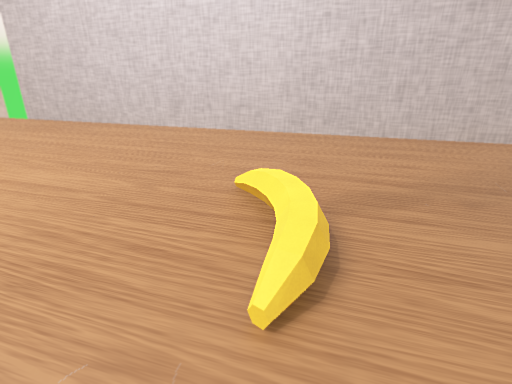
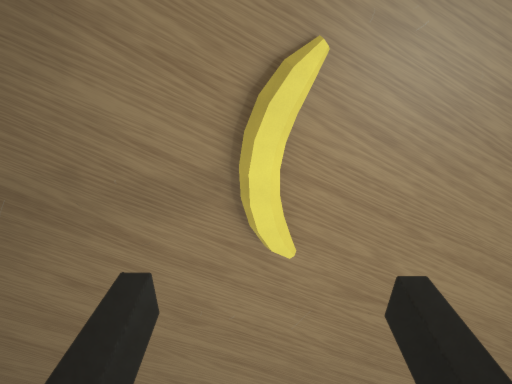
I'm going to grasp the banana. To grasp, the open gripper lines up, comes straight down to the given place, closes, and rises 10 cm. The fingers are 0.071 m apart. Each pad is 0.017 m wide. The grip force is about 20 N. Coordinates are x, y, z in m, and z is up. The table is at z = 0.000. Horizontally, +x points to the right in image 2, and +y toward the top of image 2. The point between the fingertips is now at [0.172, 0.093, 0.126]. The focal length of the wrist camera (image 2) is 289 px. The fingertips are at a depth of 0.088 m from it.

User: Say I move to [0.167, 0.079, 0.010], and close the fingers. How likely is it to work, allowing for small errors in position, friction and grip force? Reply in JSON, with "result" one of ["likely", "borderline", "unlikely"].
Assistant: {"result": "borderline"}
